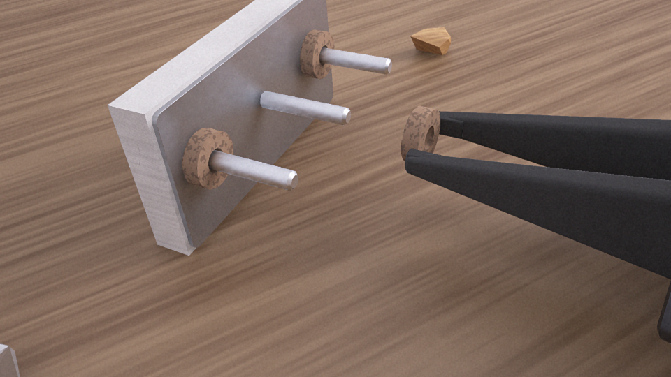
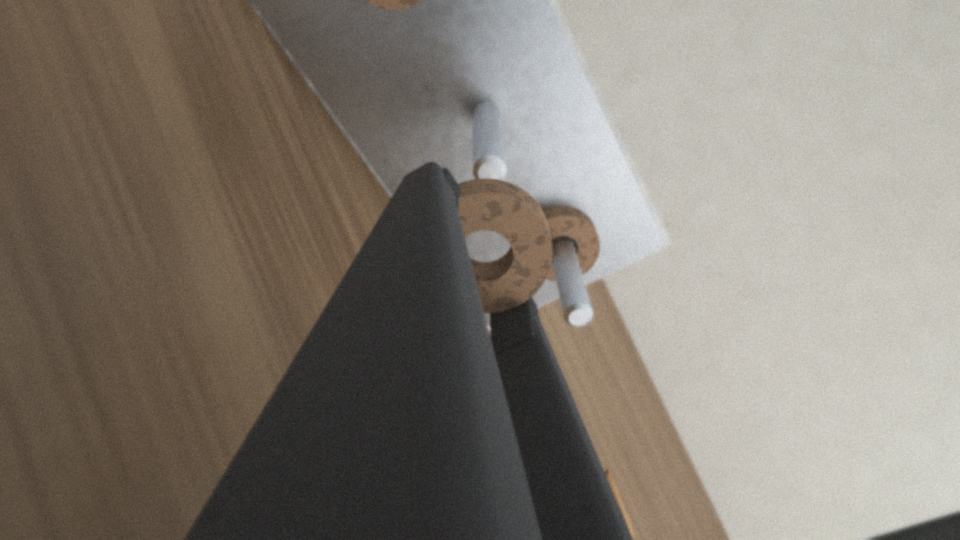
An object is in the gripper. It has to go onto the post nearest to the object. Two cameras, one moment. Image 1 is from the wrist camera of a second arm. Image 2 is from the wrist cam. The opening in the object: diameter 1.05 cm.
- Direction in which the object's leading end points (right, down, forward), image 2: [0.03, -0.48, 0.87]
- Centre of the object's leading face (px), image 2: (485, 238)
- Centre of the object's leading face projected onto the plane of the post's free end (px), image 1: (348, 120)
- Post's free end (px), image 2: (489, 172)
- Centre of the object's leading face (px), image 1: (412, 133)
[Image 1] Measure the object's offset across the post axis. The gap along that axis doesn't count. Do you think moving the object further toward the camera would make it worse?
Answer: No
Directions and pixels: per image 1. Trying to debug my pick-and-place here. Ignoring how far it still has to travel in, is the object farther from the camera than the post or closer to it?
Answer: Farther
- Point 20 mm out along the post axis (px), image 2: (491, 210)
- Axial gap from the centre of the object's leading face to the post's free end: 30.4 mm
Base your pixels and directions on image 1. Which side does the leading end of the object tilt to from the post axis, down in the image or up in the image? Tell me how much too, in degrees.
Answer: 2° up
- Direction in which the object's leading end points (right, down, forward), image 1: [-0.87, -0.27, 0.42]
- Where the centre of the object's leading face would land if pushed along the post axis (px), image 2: (483, 176)
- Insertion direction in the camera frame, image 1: [-0.90, -0.24, 0.38]
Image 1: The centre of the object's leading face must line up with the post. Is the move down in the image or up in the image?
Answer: Up
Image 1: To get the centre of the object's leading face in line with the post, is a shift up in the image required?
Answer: Yes
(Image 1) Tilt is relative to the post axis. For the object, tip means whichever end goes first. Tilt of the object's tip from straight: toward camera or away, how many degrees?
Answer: Away, 3°
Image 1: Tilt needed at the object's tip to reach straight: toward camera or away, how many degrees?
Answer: Toward, 3°
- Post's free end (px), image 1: (348, 117)
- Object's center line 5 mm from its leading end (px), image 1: (423, 136)
